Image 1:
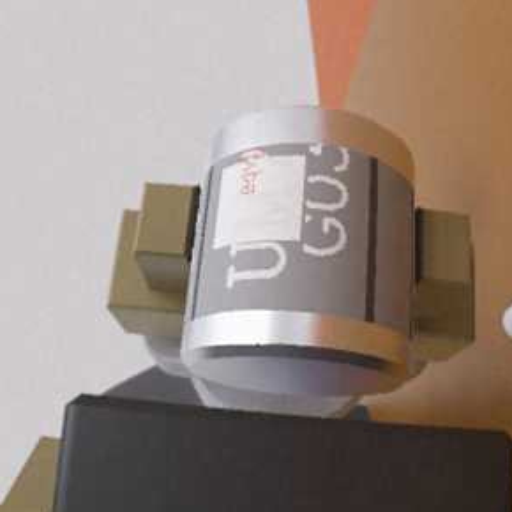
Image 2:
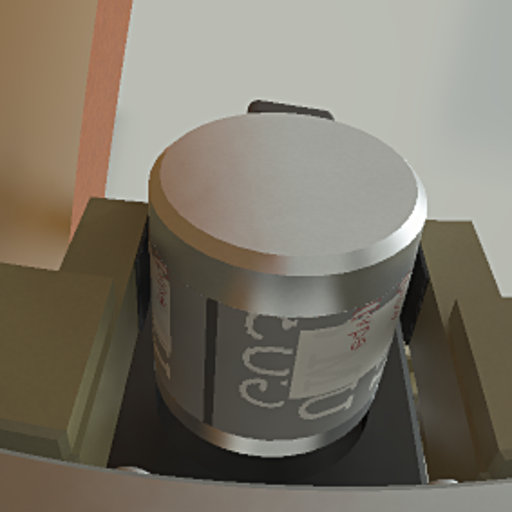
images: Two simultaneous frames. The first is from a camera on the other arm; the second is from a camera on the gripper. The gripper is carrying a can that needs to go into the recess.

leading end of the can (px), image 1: x=295, y=379
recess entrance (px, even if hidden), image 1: x=290, y=434
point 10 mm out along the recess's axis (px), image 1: x=294, y=385
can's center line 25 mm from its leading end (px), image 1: x=303, y=267
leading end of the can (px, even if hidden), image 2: x=266, y=369
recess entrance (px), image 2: x=263, y=393
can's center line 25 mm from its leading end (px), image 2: x=276, y=289
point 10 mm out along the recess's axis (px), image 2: x=266, y=367
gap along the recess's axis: 11.7 mm
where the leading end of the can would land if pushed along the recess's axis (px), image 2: x=262, y=400
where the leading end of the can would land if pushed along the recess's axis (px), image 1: x=290, y=435

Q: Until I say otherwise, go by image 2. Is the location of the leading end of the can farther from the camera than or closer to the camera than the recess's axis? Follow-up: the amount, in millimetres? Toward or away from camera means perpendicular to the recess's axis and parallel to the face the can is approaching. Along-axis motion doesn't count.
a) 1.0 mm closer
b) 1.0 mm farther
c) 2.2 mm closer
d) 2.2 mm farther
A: c

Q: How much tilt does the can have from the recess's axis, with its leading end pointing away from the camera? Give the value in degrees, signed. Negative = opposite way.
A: 0

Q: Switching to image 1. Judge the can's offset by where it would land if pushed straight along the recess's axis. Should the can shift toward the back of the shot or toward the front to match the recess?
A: Toward the front

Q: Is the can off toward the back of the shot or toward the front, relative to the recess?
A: Toward the back
